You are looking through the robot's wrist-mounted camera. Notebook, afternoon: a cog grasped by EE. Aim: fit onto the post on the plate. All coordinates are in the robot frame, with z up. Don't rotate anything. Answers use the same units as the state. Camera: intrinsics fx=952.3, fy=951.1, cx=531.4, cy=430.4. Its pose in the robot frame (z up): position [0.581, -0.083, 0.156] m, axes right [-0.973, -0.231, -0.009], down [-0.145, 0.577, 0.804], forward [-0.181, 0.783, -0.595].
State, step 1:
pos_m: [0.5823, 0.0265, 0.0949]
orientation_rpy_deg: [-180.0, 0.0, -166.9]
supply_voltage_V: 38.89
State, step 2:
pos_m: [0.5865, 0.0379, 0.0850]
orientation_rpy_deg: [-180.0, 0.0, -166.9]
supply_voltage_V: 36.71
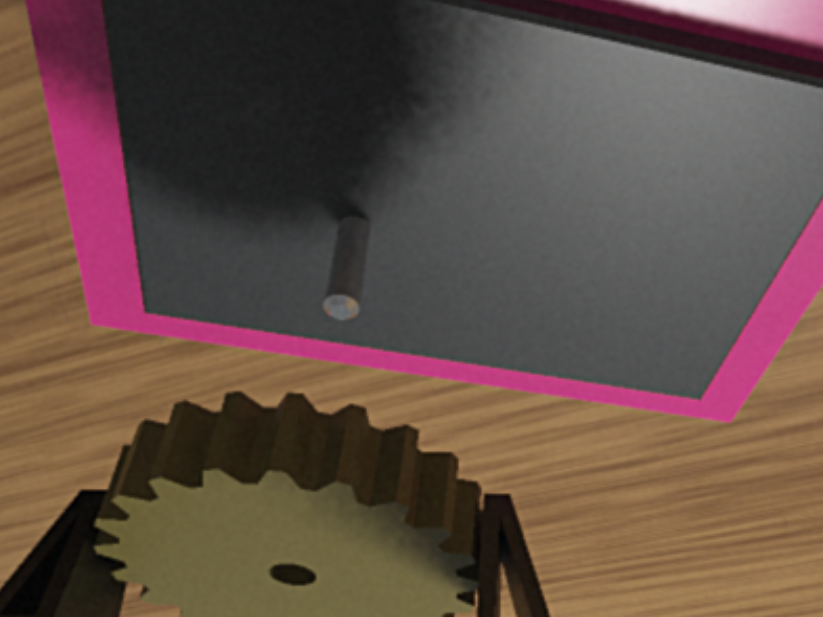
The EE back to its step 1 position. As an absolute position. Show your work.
Now at [0.5865, 0.0379, 0.0850]
Move by [-0.0042, -0.0114, 0.0099]
x: 0.5865 - 0.0042 = 0.5823
y: 0.0379 - 0.0114 = 0.0265
z: 0.0850 + 0.0099 = 0.0949
Answer: [0.5823, 0.0265, 0.0949]
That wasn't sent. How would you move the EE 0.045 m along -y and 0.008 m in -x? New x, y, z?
[0.5785, -0.0071, 0.0850]
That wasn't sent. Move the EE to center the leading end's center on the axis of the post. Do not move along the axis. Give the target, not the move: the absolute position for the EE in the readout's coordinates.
[0.5866, 0.0370, 0.0850]
